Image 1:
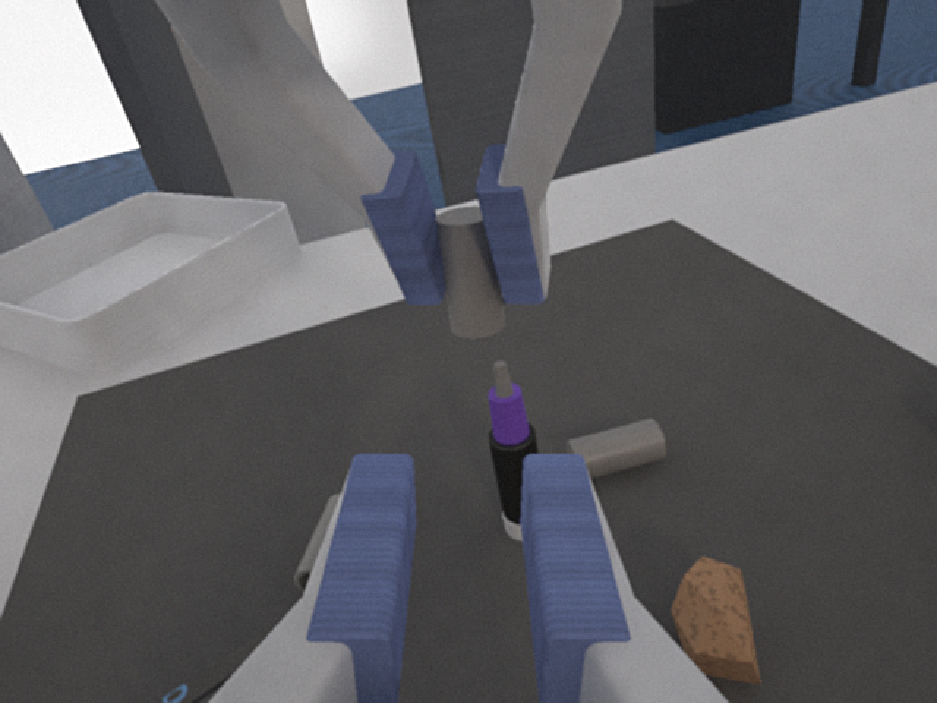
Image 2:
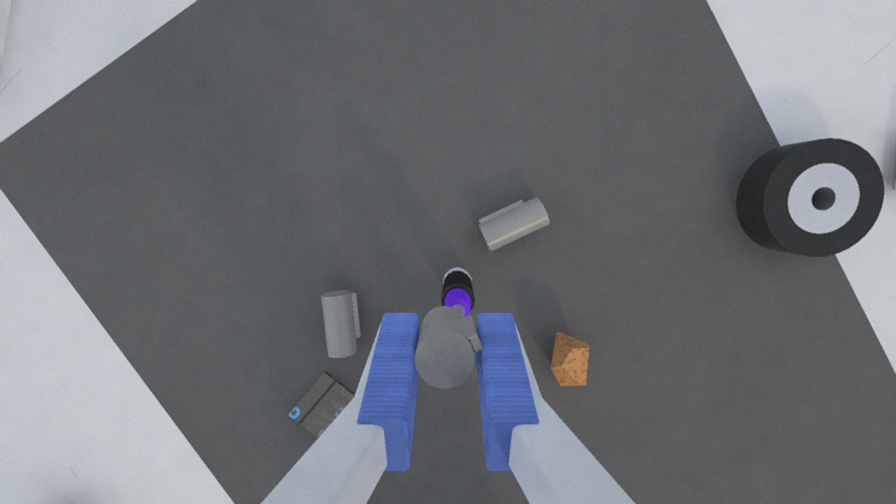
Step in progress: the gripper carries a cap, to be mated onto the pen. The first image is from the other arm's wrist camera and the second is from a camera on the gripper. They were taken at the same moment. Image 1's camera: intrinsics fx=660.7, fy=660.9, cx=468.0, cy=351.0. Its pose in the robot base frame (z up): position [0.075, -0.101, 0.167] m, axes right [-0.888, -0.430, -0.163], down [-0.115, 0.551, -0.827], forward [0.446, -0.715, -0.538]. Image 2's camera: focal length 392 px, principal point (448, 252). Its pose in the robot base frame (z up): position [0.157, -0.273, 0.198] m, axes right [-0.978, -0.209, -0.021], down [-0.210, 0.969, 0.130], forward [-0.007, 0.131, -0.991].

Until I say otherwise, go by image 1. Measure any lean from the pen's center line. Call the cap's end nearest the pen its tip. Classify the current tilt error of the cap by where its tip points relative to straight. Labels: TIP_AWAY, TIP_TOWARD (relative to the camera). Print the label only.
TIP_TOWARD
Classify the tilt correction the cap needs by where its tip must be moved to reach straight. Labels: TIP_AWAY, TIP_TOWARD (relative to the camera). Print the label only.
TIP_AWAY
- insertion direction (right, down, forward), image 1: [0.16, 0.83, 0.54]
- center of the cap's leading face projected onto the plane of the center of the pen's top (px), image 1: (484, 362)
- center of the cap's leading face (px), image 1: (478, 326)
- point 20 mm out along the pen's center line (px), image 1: (489, 300)
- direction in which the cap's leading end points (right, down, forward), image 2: [-0.01, -0.05, 1.00]
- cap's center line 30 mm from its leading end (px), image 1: (465, 219)
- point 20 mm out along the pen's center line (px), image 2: (458, 339)
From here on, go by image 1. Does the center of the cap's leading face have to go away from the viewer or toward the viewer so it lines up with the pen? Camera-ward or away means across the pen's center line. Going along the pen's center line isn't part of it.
toward
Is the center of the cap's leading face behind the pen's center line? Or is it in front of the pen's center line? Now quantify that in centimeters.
behind, 0.2 cm
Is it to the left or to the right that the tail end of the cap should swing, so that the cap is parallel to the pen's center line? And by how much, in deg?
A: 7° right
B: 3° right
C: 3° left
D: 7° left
C
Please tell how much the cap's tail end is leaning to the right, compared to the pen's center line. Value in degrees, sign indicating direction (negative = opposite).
3
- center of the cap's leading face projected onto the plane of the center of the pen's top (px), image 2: (445, 317)
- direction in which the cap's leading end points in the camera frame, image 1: [0.11, 0.87, 0.48]
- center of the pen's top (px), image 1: (499, 363)
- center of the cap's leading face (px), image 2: (444, 328)
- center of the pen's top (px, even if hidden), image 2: (458, 319)
